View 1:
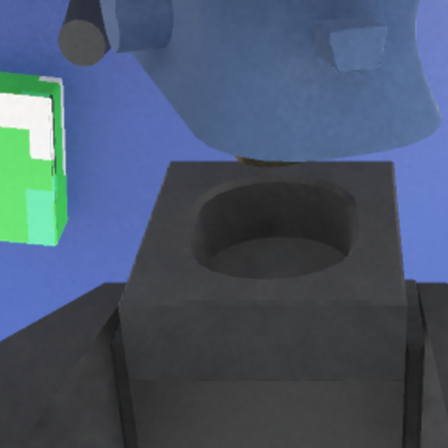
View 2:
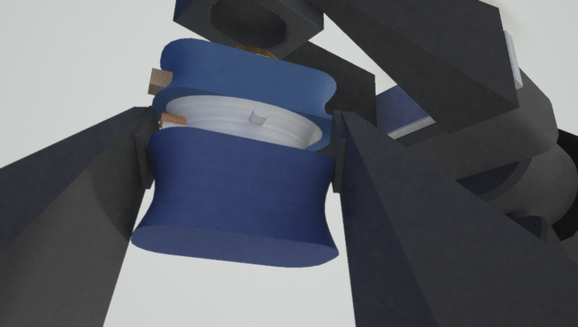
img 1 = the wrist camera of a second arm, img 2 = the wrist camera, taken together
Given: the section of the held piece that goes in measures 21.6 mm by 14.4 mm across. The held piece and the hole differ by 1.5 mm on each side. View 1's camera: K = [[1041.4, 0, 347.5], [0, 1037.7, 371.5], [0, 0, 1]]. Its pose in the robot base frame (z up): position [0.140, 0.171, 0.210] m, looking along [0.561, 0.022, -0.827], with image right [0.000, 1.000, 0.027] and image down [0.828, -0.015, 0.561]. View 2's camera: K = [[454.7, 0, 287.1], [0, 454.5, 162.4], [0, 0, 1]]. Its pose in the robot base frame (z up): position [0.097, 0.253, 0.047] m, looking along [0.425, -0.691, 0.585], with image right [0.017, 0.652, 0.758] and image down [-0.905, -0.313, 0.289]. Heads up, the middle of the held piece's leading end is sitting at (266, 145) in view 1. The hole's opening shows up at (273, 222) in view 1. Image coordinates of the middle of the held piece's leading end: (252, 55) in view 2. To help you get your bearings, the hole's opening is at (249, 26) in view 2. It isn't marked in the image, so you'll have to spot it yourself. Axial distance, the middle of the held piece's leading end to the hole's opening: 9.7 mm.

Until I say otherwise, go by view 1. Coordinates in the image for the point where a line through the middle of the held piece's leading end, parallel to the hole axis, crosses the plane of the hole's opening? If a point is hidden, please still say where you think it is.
(270, 230)
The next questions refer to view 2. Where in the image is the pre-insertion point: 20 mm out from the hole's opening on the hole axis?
(245, 82)
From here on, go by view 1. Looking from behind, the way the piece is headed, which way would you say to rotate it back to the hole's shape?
Clockwise.
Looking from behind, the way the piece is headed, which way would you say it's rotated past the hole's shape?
Counterclockwise.
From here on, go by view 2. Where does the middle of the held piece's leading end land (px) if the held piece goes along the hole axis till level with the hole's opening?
(254, 29)
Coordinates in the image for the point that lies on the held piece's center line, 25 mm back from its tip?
(246, 130)
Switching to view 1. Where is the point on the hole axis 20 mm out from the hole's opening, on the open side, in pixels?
(265, 40)
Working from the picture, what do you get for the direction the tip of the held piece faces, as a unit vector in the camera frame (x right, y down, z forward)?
[0.00, 0.84, 0.55]
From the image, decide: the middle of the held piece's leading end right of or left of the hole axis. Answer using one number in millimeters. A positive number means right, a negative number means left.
0
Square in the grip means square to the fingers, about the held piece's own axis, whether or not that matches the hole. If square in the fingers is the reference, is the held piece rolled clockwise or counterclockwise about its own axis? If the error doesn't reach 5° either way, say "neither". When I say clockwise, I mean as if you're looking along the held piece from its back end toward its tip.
clockwise
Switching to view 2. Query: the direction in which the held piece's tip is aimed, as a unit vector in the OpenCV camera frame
[0.03, -0.90, 0.43]
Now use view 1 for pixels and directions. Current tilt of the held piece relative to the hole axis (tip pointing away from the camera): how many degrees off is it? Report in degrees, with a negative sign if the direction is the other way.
-1.0
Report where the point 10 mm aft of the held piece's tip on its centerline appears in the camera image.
(262, 49)
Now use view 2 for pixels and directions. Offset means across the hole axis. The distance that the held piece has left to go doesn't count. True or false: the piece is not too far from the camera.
False
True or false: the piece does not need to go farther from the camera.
True
